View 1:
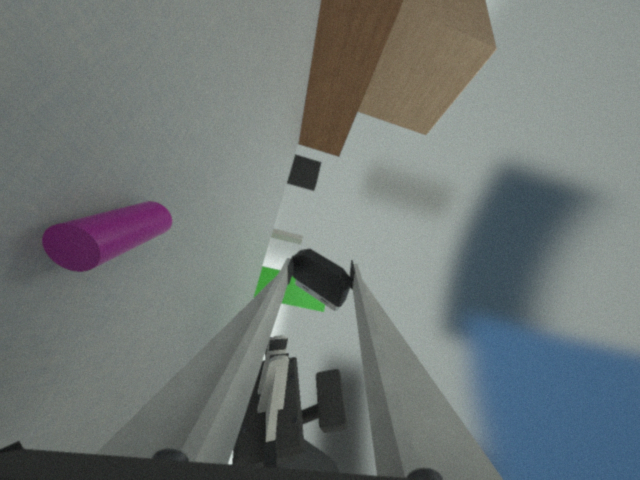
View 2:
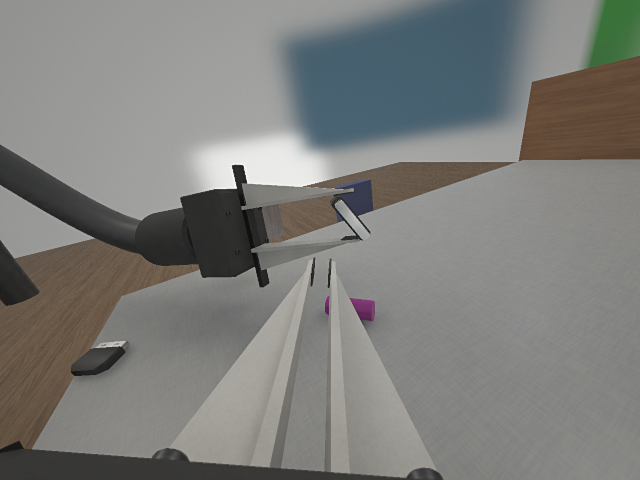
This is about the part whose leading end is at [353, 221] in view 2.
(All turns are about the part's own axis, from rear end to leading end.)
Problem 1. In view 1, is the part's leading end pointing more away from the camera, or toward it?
away
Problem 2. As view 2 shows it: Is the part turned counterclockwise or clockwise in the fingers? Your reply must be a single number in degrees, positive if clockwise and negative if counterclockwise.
-31
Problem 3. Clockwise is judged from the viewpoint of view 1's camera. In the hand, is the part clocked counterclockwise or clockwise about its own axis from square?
clockwise
